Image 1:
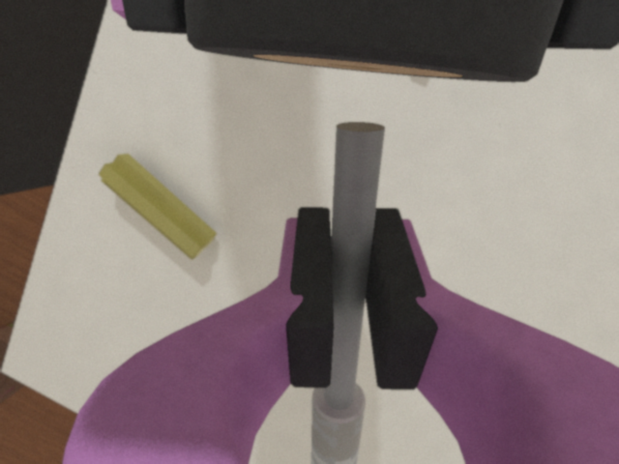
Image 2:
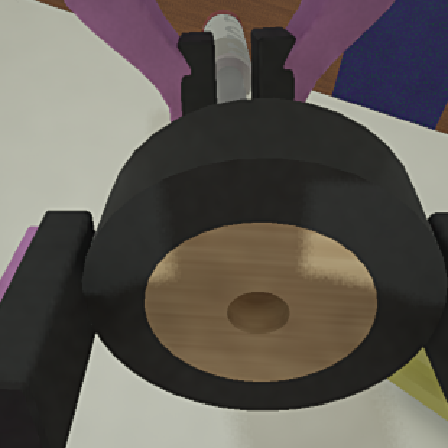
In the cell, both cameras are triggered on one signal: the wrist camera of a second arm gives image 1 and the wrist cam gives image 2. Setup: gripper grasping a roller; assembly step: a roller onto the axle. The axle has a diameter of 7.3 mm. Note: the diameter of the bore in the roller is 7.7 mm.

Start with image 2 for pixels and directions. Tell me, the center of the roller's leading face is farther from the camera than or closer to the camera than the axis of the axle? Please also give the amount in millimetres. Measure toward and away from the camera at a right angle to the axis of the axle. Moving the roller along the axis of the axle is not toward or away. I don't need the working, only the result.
0 mm
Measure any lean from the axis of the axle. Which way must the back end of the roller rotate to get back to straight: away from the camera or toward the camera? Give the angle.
Toward the camera, 3.8°
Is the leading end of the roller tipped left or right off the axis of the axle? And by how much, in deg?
right, 5.0°
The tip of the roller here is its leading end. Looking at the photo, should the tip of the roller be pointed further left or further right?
It should be pointed further left.
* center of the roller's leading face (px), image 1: [355, 66]
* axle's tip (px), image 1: [360, 126]
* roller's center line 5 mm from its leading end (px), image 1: [361, 24]
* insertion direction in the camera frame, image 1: [-0.01, 0.86, 0.51]
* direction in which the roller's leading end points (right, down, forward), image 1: [-0.09, 0.89, 0.44]
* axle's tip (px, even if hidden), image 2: [245, 212]
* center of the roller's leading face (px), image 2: [257, 241]
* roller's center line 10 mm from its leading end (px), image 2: [258, 290]
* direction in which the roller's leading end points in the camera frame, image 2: [0.07, -0.67, 0.74]
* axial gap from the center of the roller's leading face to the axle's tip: 8 mm
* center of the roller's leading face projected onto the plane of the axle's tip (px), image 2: [253, 212]
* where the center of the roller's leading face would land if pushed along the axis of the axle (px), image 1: [351, 126]
